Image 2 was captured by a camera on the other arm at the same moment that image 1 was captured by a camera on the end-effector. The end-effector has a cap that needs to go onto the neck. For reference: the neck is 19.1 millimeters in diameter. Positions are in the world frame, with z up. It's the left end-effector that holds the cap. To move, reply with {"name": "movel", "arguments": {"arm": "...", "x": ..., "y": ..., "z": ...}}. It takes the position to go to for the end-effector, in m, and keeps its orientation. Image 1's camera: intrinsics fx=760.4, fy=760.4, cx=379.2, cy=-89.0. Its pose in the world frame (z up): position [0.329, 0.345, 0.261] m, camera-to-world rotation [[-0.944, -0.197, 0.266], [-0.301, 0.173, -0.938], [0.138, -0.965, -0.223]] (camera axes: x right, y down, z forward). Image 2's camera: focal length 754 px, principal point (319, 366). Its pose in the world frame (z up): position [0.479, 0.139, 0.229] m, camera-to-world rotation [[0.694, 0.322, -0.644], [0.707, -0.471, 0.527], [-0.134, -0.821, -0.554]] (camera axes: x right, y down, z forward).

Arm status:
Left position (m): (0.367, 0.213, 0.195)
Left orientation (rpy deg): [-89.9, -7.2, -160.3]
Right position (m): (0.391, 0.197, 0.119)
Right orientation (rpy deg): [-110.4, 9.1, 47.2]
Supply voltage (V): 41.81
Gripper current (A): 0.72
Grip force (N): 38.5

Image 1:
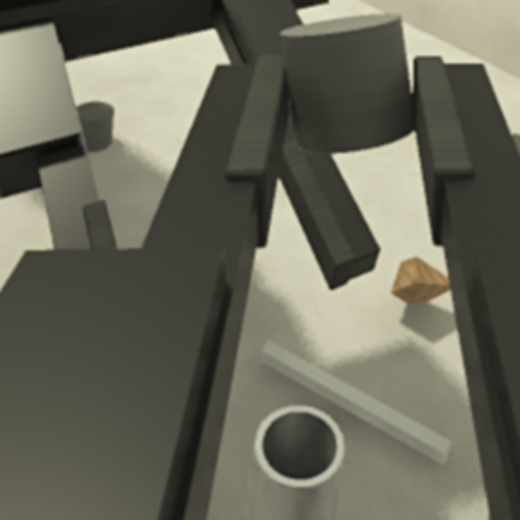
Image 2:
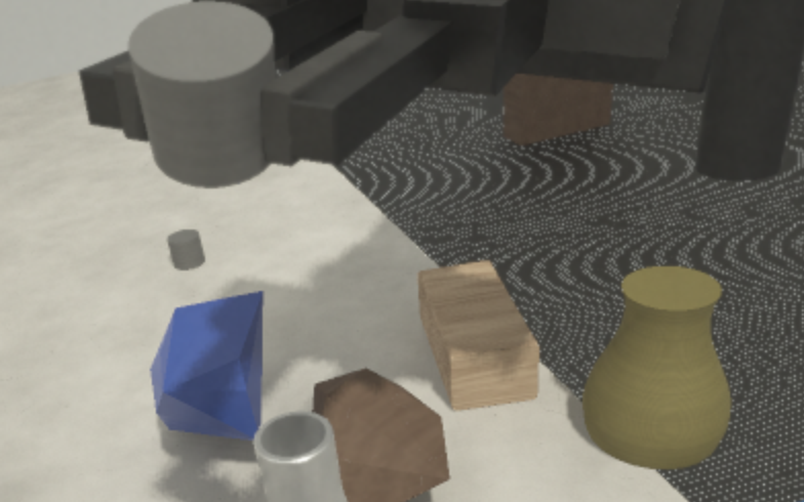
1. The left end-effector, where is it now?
(0.367, 0.213, 0.195)
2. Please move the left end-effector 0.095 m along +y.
{"name": "movel", "arguments": {"arm": "left", "x": 0.367, "y": 0.308, "z": 0.195}}
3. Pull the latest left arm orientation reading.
[-89.9, -7.2, -160.3]
